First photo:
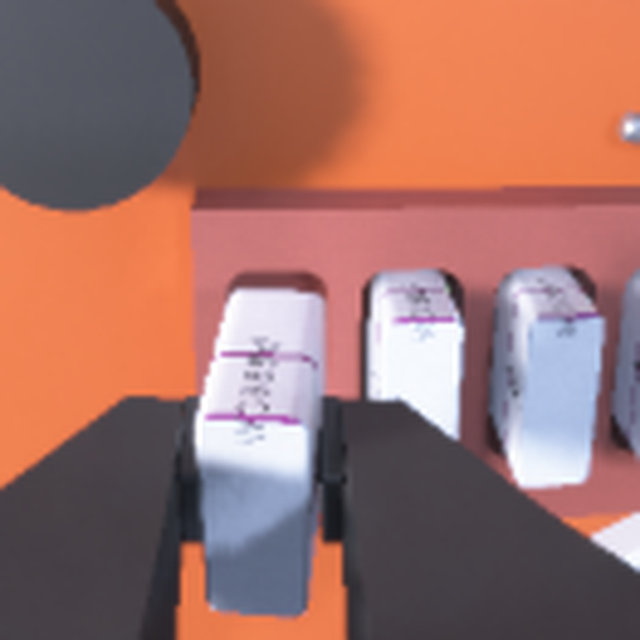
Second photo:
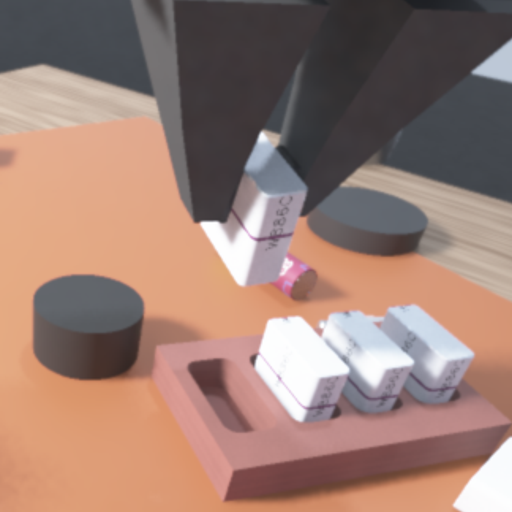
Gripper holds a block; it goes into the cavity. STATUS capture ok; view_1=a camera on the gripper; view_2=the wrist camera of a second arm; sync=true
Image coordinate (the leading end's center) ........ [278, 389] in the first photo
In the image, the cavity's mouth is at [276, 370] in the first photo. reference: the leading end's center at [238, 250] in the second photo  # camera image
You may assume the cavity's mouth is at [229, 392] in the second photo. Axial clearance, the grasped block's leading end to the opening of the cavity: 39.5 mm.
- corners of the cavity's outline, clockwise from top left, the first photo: [223, 270], [329, 270], [326, 462], [226, 462]

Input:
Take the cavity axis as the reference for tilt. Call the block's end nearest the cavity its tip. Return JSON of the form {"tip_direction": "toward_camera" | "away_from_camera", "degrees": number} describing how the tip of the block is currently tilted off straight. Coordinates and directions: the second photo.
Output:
{"tip_direction": "away_from_camera", "degrees": 11.1}
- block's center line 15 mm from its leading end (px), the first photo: [266, 459]
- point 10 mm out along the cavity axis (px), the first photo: [276, 396]
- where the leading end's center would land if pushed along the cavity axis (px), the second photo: [210, 364]
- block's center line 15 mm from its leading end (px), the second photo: [250, 202]

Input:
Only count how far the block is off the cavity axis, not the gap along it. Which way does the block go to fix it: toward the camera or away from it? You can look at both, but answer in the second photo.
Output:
Toward the camera, 12.8 mm.
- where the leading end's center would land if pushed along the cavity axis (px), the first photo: [278, 286]
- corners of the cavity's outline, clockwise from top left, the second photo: [182, 362], [230, 356], [282, 426], [229, 435]

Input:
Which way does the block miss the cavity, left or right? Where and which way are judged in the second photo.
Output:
left
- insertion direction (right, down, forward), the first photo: [0.00, -0.17, 0.99]
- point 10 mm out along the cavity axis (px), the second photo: [237, 366]
